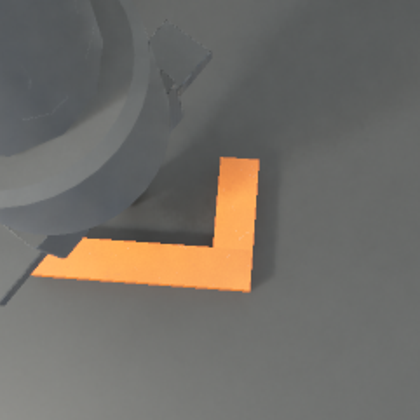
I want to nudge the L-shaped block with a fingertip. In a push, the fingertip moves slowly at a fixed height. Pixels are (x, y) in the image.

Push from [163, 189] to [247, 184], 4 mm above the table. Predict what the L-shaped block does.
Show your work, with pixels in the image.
In the image, it goes mostly right.
The center of mass is at [170, 246].
The push's line passes above the center of mass.
Pushing right, above the center of mass, turns it clockwise.
Answer: It slides, and turns clockwise by about 15° (seen from above).
